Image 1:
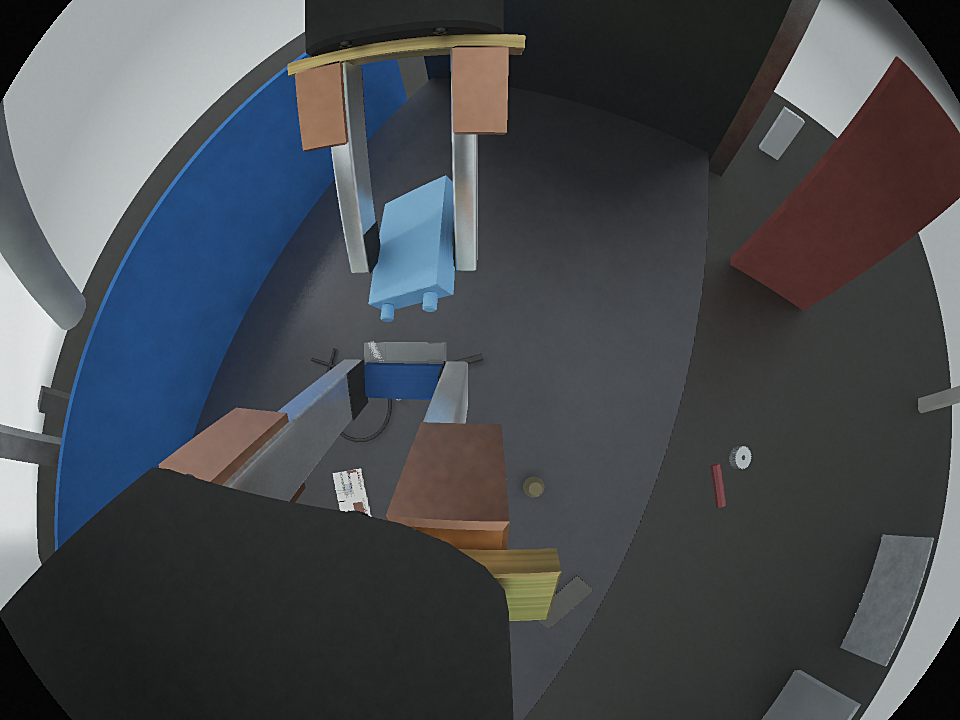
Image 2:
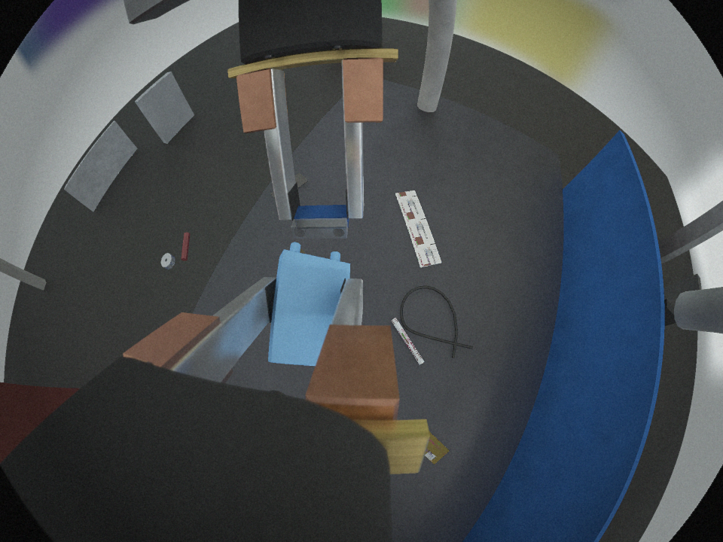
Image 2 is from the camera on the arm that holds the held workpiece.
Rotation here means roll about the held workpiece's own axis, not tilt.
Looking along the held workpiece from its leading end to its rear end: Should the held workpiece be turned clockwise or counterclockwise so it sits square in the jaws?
clockwise
